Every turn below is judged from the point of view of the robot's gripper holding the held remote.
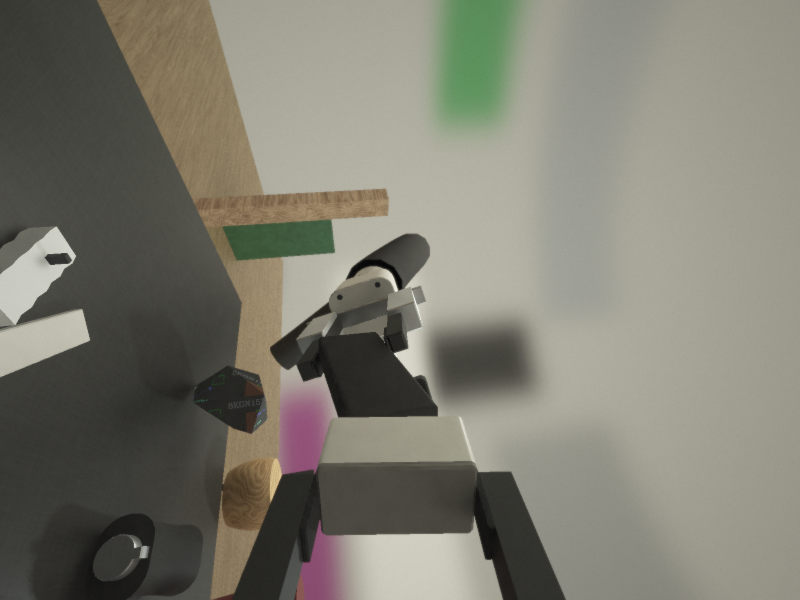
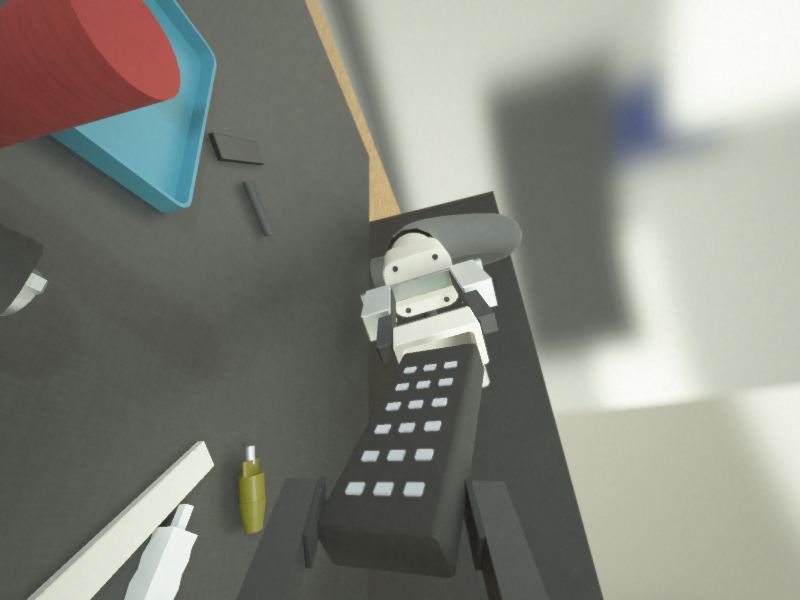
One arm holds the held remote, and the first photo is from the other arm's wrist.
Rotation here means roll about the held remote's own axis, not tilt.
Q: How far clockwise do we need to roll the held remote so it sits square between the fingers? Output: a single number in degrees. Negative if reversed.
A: +21
